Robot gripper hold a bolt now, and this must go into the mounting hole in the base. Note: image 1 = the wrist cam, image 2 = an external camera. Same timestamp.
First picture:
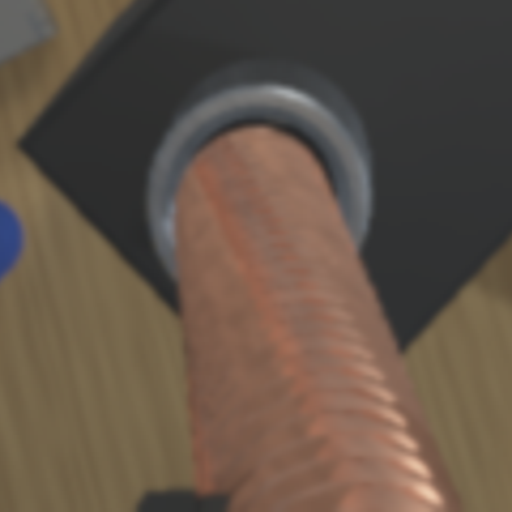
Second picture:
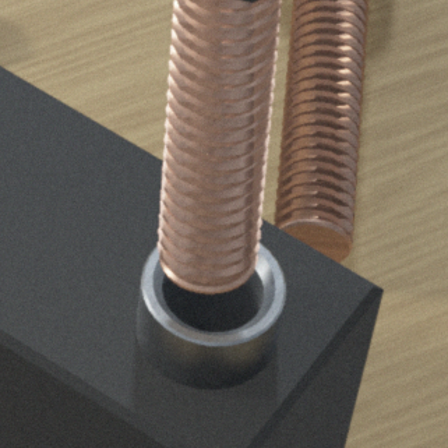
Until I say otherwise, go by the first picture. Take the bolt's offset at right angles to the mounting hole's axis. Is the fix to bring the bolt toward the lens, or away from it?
Away from the lens, 1.7 mm.
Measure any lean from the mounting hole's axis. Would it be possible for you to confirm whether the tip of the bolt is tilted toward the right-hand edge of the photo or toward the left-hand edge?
It is tilted toward the left-hand edge.
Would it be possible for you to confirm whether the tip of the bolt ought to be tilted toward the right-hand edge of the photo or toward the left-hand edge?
It ought to be tilted toward the right-hand edge.
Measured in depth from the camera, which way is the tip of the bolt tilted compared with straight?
Away from the camera
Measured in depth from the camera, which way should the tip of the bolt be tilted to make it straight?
Toward the camera
